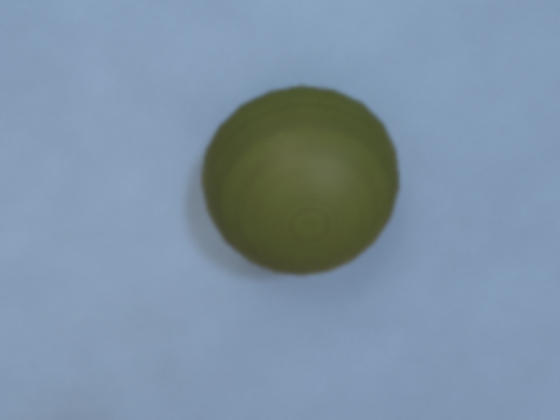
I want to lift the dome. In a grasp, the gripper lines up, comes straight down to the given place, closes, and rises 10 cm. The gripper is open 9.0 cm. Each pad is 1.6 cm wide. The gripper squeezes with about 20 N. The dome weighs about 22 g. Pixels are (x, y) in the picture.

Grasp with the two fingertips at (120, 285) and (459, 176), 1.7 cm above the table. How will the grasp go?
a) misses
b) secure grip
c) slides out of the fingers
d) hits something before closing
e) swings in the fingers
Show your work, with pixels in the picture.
Way in: clear.
The fingers overlap it by 0.9 cm from their tips.
They meet a corner or a slope.
That's too steep for friction to hold.
Answer: c
